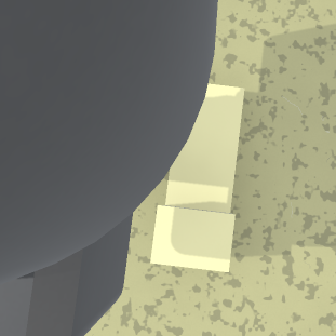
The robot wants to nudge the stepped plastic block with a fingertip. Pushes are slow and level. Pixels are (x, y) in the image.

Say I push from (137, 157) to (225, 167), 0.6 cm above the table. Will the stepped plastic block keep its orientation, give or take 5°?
No
